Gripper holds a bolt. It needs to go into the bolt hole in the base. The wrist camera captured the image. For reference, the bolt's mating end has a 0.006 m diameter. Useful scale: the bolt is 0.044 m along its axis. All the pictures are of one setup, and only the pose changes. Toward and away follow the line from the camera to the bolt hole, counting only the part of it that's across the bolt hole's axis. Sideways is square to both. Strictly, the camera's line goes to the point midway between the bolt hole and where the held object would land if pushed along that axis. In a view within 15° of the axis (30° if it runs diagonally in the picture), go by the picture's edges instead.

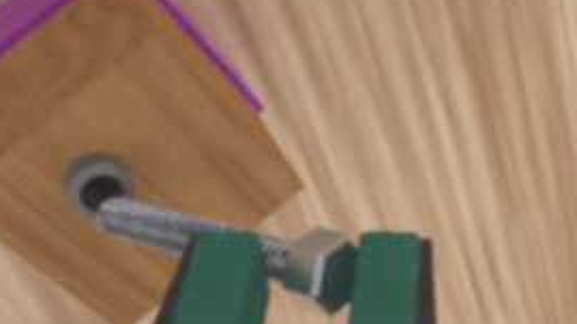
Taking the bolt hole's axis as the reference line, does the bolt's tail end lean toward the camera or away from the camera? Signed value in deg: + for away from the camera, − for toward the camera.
-8
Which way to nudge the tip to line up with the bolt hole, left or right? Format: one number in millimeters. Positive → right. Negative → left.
-0.4
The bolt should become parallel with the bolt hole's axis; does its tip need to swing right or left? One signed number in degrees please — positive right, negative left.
32
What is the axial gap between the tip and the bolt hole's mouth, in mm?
1.6 mm

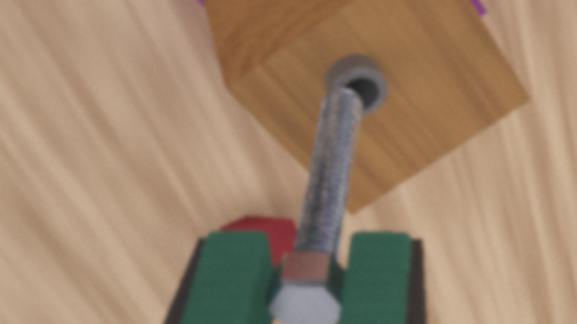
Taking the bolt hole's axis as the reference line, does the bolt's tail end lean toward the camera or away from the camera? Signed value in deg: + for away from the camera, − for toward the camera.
-6
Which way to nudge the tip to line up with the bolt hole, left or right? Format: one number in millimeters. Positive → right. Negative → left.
3.0
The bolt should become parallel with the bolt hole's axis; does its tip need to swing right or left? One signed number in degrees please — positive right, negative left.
-18
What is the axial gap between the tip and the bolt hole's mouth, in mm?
2.6 mm

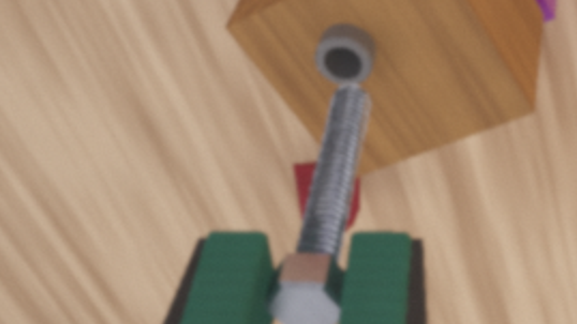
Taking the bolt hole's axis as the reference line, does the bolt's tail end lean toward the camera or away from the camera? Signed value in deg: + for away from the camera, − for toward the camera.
-1
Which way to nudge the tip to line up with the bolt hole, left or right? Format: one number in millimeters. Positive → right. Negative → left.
-3.0
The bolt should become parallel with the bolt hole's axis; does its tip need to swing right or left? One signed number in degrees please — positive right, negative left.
3
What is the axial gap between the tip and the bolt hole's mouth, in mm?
8.8 mm

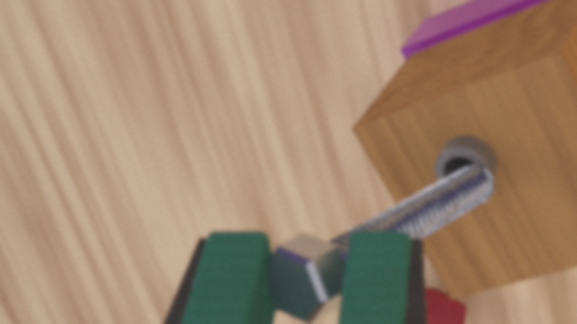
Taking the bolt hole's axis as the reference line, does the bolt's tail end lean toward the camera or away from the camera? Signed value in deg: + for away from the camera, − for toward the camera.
-2
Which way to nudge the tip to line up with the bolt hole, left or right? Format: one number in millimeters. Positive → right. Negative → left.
-3.0
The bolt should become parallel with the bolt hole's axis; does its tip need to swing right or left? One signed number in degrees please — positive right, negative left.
-19
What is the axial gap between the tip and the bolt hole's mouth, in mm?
1.3 mm
